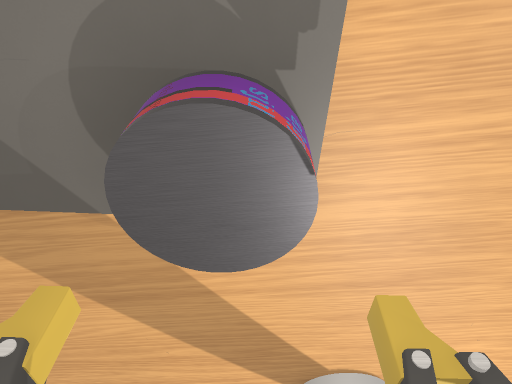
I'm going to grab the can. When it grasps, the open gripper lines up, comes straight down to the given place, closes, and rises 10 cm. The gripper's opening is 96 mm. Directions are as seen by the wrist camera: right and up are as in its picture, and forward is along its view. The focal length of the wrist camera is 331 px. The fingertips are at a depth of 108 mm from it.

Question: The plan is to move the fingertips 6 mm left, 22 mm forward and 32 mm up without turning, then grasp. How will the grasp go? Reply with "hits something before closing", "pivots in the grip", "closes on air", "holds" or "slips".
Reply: closes on air

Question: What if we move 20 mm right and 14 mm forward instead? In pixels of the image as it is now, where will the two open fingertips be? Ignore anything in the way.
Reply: (150, 286) and (412, 294)

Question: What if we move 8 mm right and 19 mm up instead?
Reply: (99, 239) and (394, 247)

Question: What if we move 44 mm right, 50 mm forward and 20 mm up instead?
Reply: (224, 222) and (426, 228)
